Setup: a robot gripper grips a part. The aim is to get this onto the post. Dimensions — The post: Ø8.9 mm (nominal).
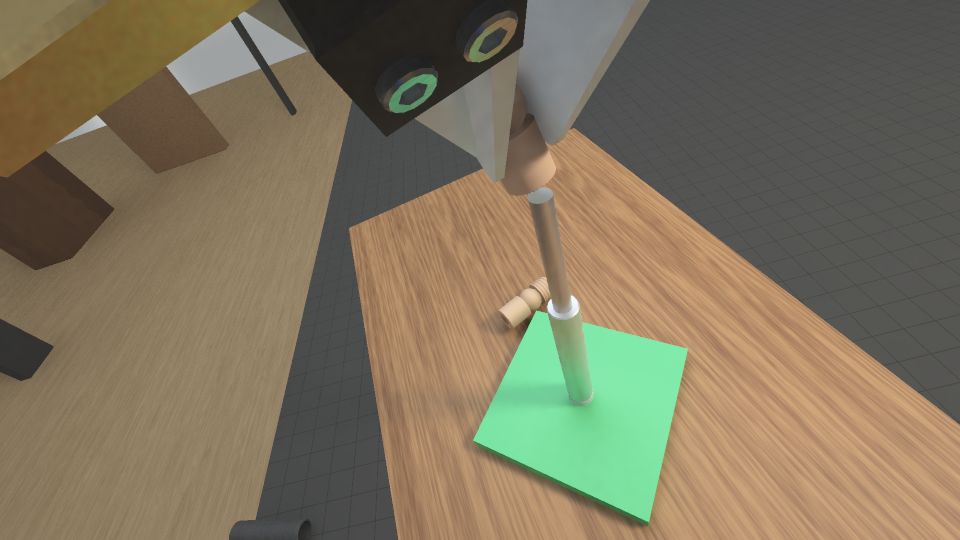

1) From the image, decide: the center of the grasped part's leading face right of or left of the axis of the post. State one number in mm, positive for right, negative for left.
-1.9
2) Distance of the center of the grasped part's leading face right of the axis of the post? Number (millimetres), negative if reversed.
-1.9
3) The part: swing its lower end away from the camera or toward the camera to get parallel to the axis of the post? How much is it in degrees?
away, 7 degrees
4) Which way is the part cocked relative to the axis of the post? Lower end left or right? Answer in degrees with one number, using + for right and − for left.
12
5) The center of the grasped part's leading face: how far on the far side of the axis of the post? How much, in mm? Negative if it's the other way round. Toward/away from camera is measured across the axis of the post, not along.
-1.3
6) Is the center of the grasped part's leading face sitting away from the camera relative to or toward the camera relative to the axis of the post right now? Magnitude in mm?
toward, 1.3 mm
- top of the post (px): (540, 195)
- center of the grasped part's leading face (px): (530, 179)
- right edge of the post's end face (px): (552, 192)
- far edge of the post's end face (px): (538, 188)
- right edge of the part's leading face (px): (556, 167)
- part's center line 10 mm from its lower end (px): (518, 153)
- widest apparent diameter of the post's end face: 26 px
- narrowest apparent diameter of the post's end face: 15 px
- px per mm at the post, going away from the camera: 1.7
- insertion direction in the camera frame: [0.27, 0.66, 0.70]
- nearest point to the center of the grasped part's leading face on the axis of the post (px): (536, 175)
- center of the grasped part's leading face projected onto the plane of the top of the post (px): (535, 199)
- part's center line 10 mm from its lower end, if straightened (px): (525, 153)
